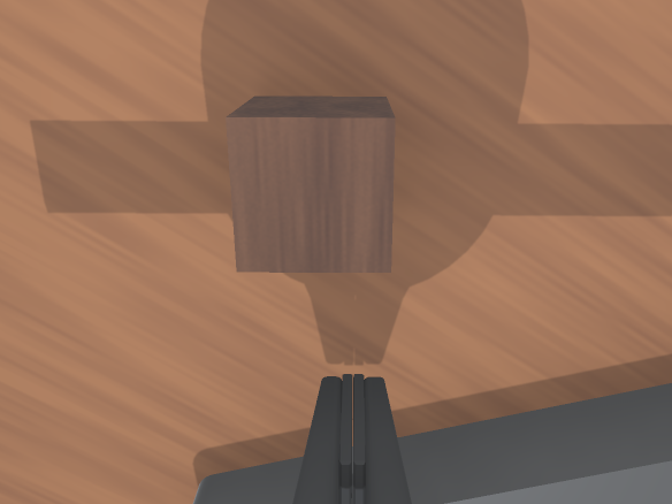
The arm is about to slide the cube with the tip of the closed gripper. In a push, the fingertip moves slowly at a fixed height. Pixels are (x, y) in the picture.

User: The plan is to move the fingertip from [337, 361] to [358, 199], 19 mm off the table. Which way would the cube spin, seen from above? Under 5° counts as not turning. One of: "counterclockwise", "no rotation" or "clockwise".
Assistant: counterclockwise
